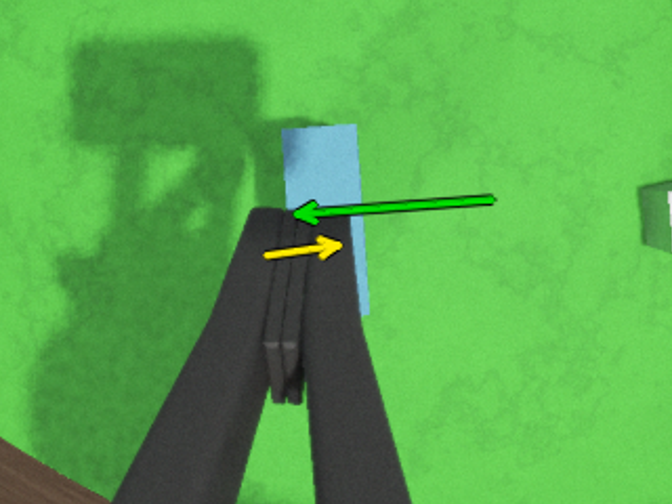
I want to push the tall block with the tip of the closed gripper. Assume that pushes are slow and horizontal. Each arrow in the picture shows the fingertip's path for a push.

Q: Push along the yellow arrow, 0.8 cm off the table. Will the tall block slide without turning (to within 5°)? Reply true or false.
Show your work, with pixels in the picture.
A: The push goes from [266, 255] to [337, 245].
In the picture, it goes mostly right.
The center of mass is at [333, 207]. Projected to the push's height, it's at [337, 198].
The push's line passes below the center of mass.
Pushing right, below the center of mass, turns it counterclockwise.
Answer: false
